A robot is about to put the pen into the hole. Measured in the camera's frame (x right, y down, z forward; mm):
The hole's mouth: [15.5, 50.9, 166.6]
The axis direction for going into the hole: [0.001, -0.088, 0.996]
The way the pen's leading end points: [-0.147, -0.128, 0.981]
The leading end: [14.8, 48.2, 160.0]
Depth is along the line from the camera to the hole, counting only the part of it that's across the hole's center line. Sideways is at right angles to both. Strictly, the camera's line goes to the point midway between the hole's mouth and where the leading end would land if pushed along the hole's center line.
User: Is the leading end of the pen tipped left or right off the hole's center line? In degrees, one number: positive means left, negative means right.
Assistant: 8

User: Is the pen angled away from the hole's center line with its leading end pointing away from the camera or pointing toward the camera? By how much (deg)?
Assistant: Toward, 4°

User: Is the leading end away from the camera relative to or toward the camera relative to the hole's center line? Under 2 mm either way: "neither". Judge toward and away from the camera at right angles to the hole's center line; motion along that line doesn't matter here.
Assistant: Toward
